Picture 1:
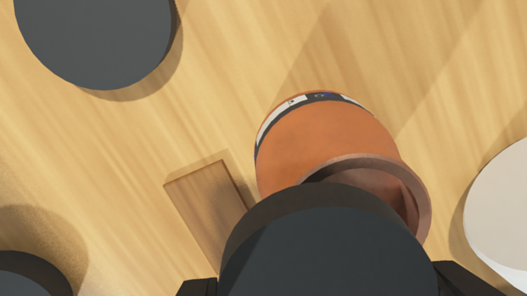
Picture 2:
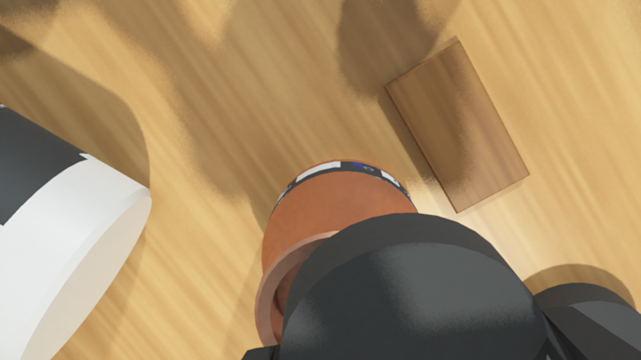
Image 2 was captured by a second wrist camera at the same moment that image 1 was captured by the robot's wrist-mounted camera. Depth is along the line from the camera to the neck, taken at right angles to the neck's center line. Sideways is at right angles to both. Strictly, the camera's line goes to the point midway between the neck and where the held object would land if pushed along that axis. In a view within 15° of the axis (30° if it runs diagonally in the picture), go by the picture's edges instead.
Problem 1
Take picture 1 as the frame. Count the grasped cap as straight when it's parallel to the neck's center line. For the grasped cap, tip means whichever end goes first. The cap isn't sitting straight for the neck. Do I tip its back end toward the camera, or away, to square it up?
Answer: Away
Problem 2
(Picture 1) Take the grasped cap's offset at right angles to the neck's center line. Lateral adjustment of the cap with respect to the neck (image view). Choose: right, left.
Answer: Right
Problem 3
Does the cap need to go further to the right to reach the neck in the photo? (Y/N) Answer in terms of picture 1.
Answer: Y
